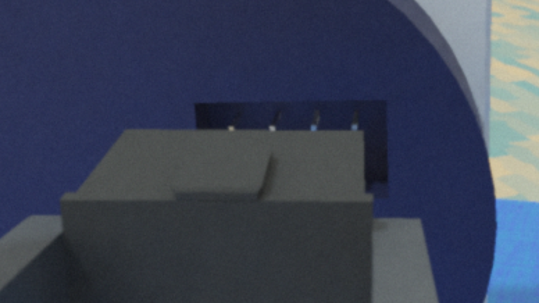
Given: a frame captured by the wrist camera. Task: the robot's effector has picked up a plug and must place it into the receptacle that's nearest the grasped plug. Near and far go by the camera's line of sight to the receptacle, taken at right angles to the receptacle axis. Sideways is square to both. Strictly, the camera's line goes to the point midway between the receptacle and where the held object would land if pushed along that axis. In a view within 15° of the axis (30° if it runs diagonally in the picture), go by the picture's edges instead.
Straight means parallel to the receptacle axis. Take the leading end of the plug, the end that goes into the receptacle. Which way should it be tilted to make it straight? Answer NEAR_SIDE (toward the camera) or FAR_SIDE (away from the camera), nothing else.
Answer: NEAR_SIDE

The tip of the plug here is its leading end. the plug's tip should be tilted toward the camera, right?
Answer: yes

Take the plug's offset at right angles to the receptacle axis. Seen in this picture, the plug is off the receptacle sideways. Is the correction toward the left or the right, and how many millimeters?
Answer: Toward the right, 3.8 mm

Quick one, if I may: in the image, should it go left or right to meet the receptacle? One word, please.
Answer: right

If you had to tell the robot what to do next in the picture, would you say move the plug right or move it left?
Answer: I'd say move it right.

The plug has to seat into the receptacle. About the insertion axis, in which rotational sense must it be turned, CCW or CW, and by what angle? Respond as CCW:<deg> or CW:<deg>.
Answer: CCW:2

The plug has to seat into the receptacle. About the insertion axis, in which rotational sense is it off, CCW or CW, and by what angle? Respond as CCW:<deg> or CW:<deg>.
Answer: CW:2

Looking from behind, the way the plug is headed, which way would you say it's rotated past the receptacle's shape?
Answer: Clockwise.

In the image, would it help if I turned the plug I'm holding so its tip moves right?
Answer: Yes

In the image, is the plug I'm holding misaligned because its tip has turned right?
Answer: No

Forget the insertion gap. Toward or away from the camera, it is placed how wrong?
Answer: Too much toward the camera
